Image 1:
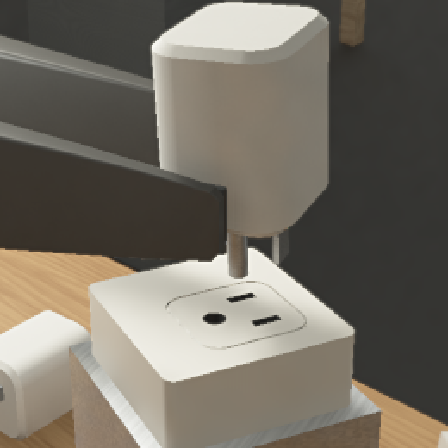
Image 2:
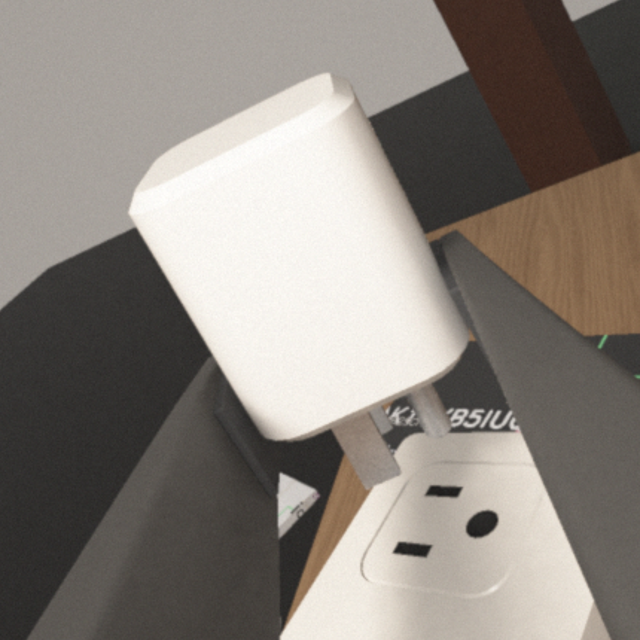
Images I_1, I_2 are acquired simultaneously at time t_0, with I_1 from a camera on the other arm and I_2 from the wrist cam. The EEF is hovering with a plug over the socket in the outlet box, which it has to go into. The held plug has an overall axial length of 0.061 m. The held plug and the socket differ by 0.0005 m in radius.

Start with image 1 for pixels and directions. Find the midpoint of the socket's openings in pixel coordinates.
(235, 313)
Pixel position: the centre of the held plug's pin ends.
(248, 264)
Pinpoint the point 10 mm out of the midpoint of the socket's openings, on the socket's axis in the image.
(235, 278)
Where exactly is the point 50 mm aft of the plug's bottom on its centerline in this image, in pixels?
(241, 70)
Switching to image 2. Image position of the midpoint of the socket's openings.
(452, 521)
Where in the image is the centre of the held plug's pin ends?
(408, 444)
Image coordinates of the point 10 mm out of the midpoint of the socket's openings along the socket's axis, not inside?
(425, 476)
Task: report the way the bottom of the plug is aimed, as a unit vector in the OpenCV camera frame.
[0.45, 0.86, 0.25]
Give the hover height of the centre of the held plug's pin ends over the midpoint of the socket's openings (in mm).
14.5 mm
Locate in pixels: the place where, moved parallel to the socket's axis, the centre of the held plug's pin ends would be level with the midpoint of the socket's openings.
(447, 509)
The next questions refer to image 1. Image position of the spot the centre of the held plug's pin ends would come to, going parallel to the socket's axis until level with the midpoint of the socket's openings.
(248, 315)
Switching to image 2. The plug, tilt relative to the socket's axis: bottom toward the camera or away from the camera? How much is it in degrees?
away, 2°
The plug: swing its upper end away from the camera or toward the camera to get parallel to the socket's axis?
away
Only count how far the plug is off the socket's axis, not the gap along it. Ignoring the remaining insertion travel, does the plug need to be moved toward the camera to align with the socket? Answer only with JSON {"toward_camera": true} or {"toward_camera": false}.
{"toward_camera": true}
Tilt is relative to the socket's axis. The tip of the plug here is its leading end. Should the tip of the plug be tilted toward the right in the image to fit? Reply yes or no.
yes
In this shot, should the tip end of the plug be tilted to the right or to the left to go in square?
It should be tilted to the right.
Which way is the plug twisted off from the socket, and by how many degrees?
Counterclockwise, 37°
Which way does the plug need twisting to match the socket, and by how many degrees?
Clockwise, 37°
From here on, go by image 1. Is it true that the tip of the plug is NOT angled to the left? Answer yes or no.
yes
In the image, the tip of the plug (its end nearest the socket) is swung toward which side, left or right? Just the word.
right
